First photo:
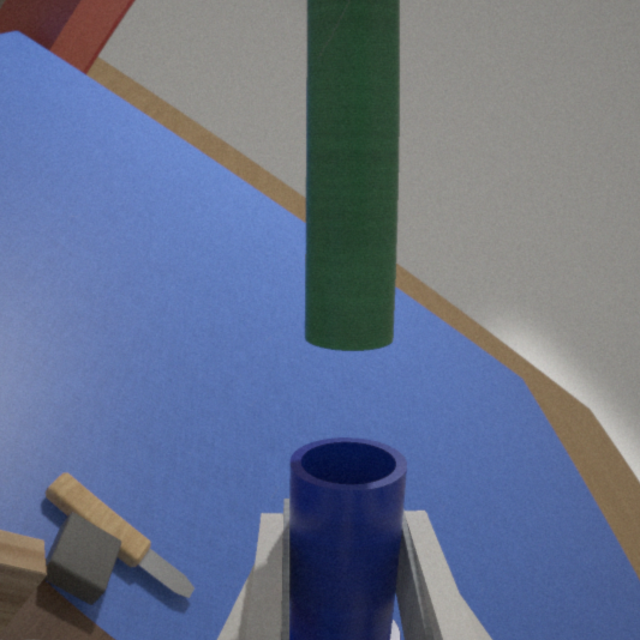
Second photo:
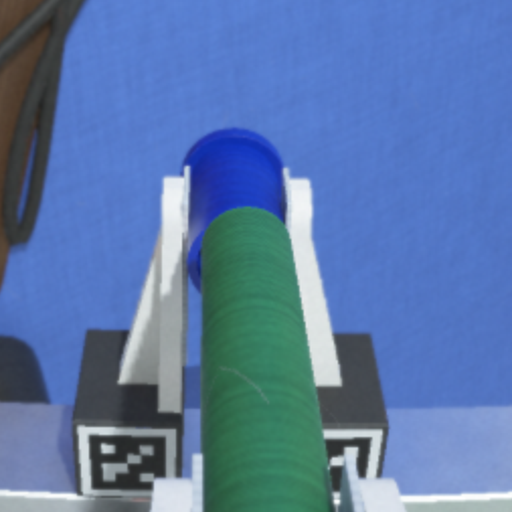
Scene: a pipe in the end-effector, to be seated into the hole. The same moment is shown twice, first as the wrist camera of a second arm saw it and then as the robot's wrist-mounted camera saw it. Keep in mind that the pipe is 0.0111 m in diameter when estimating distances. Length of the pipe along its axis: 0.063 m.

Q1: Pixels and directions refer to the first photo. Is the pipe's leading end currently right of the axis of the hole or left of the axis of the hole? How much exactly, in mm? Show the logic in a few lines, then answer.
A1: Leading end at (349, 338), hole at (348, 461)
Gap along the axis ≈ 12.9 mm
Pushed straight in, it lands at (345, 432)
Its miss has a component of 3.8 px left
Scale that way ≈ 8.01 px/mm
Offset = 3.8 / 8.01 = 0.5 mm
Answer: 0.5 mm left

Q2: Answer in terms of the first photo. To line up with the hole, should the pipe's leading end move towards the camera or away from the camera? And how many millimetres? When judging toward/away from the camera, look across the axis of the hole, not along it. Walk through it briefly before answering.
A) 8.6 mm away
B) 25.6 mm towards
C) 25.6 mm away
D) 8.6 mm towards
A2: The first photo: leading end at (349, 338), hole at (348, 461)
The second photo: leading end at (246, 248), hole at (238, 263)
Let g be the gap along the axis, d the offset away from the first photo's camera, and s the offset to the right in the first photo
s ≈ -0.5 mm
In the first photo it looks 15.4 mm out along the axis: 0.89 g + 0.45 d = 15.4
In the second photo it looks -1.8 mm out along the axis: 0.45 g - 0.88 d + 0.16 s = -1.8
Solving: g = 13.0 mm, d = 8.6 mm
Answer: D
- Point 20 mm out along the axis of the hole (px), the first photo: (354, 297)
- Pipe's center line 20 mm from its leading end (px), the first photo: (352, 176)
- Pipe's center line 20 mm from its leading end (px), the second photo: (253, 330)
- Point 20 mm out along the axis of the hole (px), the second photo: (243, 338)
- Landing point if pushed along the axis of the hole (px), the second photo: (242, 205)
